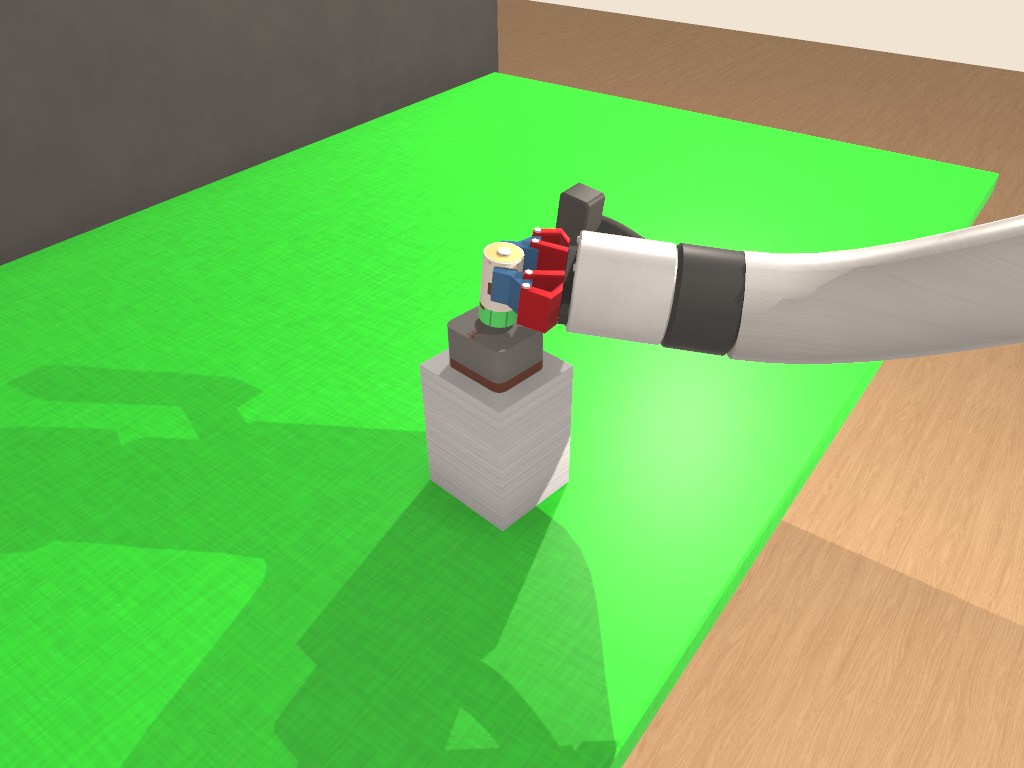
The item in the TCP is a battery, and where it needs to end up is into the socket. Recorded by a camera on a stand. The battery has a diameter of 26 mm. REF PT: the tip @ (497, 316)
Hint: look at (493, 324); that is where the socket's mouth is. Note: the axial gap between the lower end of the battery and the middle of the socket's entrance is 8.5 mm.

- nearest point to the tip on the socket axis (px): (493, 313)
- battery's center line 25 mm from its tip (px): (500, 285)
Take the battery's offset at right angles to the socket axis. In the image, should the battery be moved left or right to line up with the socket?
Left
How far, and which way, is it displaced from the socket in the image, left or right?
2.9 mm right
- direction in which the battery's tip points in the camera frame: [-0.09, 0.76, 0.64]
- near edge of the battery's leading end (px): (498, 328)
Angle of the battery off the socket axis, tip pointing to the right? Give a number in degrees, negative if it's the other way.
-5
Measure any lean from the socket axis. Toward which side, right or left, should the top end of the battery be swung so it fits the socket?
left
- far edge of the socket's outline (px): (493, 314)
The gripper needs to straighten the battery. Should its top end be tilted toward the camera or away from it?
away
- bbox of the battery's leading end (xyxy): [478, 305, 517, 328]
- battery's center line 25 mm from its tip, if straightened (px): (497, 283)
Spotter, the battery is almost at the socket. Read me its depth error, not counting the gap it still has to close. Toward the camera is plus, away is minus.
+4.2 mm
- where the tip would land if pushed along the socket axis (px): (498, 327)
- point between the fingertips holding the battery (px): (495, 270)
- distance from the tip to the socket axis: 5.1 mm
